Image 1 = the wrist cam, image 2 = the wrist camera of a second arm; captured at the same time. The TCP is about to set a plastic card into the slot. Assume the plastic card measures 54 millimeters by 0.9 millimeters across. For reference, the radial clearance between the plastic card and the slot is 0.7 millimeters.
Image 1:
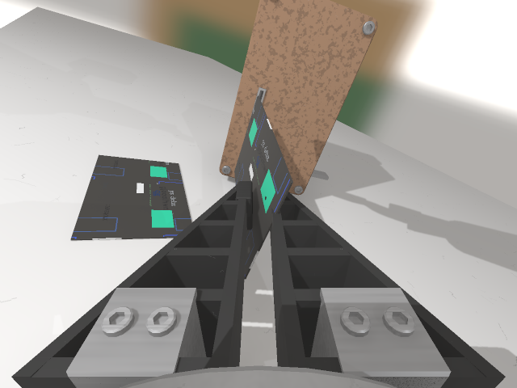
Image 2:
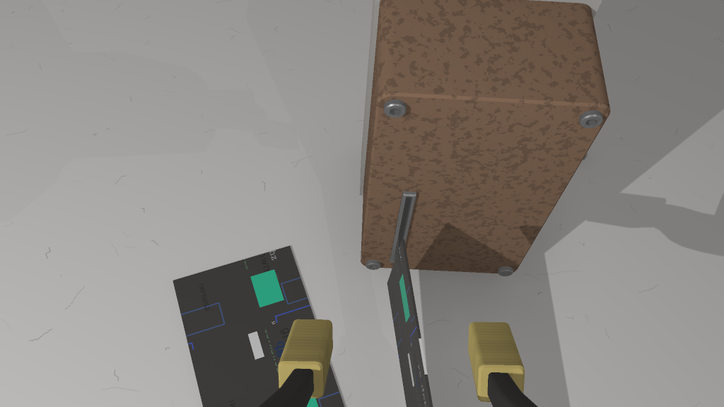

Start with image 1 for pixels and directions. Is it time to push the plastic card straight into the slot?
No. Tilt the plastic card's tail end 9° left and 8° to the near side, pivoting on its tip. Move the plastic card 0.3 cm right. Then push it straight in.
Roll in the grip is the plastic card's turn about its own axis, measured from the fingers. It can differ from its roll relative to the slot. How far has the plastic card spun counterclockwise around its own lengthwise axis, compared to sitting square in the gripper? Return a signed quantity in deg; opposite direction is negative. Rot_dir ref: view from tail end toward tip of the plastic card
-18
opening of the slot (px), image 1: (250, 131)
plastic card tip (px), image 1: (245, 137)
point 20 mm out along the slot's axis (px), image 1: (249, 140)
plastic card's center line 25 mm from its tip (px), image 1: (249, 156)
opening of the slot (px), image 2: (402, 232)
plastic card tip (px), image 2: (394, 262)
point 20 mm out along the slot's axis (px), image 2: (401, 279)
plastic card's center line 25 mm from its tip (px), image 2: (405, 327)
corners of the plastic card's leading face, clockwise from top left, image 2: (401, 240), (403, 240), (389, 281), (387, 281)
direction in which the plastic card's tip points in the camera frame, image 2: [-0.13, -0.91, 0.38]
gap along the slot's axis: 1.3 cm
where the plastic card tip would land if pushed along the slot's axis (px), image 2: (395, 232)
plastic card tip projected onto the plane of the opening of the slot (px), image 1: (246, 131)
